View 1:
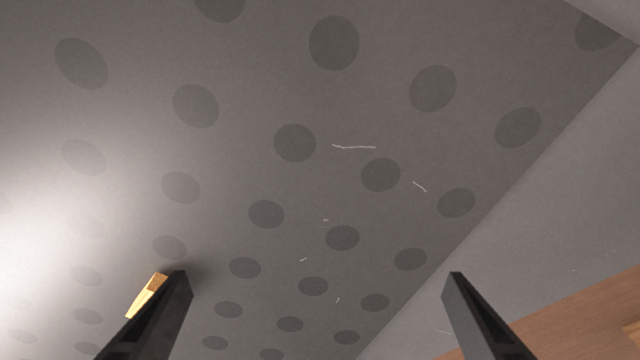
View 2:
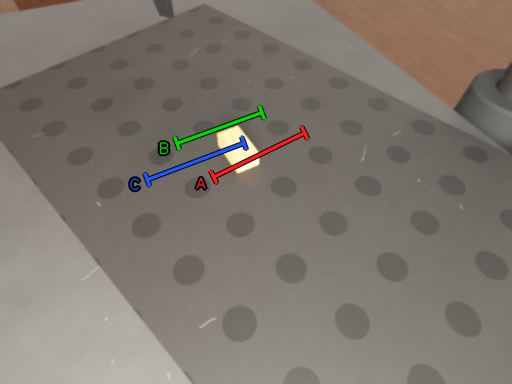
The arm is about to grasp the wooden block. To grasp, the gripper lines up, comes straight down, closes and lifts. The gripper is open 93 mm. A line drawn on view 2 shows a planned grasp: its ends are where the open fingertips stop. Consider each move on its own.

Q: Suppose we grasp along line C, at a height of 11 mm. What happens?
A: A finger hits the wooden block on the way in.

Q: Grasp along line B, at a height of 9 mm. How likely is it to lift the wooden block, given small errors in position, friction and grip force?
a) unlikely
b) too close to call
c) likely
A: a
